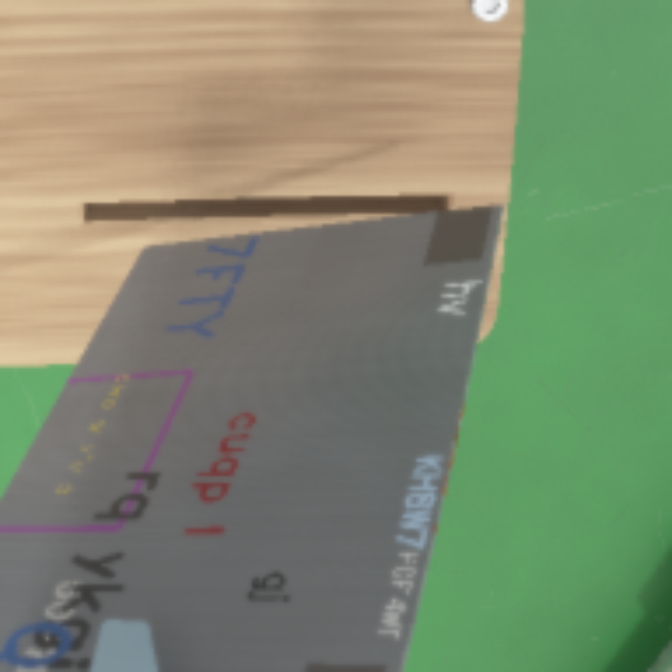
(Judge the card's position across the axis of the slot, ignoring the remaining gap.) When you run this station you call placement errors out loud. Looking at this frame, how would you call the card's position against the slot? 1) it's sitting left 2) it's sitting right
2

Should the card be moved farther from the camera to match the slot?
Yes

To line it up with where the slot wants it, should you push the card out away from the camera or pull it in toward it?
Push out

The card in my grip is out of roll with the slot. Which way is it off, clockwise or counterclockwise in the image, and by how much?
Counterclockwise, by 17.1°.

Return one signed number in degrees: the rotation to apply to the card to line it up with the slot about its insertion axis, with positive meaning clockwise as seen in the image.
17.1

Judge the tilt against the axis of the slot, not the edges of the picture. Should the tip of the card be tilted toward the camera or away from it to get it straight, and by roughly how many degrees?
Away from the camera, 4.9°

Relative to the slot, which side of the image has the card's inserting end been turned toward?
Right

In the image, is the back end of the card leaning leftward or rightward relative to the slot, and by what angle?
Leftward, 20.1°

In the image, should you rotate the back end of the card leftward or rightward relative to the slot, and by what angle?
Rightward, 20.1°
